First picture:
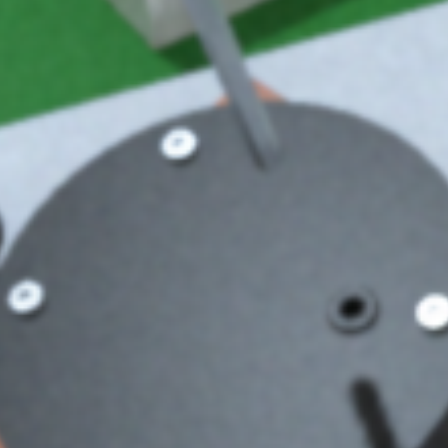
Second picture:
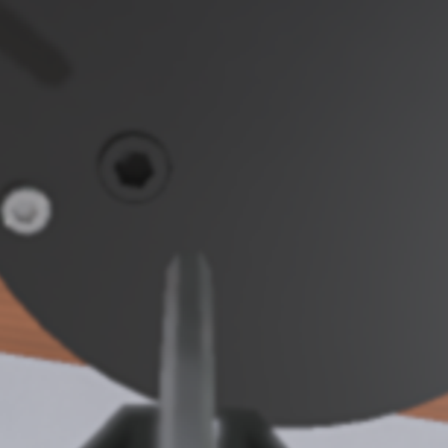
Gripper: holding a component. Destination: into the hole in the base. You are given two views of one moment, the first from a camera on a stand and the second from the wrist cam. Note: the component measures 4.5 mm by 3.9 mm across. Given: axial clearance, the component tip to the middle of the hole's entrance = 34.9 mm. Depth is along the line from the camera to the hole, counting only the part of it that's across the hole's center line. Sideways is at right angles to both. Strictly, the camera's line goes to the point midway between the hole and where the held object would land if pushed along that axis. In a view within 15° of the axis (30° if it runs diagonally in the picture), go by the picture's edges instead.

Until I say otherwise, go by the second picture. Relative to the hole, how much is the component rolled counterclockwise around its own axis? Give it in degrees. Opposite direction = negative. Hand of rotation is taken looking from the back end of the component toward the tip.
6.7
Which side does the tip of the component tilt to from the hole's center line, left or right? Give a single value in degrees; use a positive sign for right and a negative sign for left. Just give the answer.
-1.1
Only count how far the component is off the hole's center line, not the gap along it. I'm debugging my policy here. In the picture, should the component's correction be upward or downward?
Upward
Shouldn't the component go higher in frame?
Yes
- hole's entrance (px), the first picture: (352, 308)
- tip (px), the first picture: (270, 161)
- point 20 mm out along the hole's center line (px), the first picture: (325, 241)
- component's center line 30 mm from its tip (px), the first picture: (217, 37)
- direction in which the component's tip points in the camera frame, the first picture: [0.17, 0.53, 0.83]
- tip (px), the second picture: (189, 270)
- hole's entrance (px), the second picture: (133, 169)
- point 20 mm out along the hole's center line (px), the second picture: (124, 214)
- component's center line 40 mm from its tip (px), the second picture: (186, 418)
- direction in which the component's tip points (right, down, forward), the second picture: [-0.02, -0.42, 0.91]
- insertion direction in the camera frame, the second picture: [0.00, -0.41, 0.91]
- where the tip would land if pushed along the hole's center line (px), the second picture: (196, 183)
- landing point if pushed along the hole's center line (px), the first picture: (320, 283)
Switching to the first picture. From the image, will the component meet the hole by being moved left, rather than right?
No
